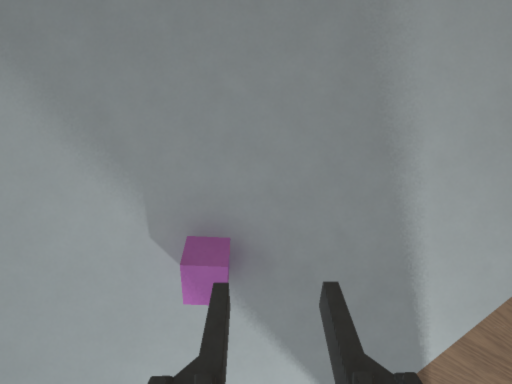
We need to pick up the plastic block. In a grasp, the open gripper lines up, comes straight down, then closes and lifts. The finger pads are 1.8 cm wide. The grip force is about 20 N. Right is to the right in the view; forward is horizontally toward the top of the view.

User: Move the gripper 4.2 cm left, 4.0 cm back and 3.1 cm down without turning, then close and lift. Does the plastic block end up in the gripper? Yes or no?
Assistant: No

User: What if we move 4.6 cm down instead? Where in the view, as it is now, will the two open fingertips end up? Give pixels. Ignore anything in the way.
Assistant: (234, 229) and (306, 228)

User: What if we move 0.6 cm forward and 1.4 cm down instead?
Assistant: (230, 264) and (316, 263)

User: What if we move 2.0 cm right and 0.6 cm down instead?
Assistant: (273, 284) and (361, 283)

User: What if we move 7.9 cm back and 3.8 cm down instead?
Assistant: (237, 323) and (297, 322)

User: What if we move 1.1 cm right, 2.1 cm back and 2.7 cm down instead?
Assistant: (254, 280) and (327, 279)

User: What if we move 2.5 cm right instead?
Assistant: (284, 294) and (375, 293)
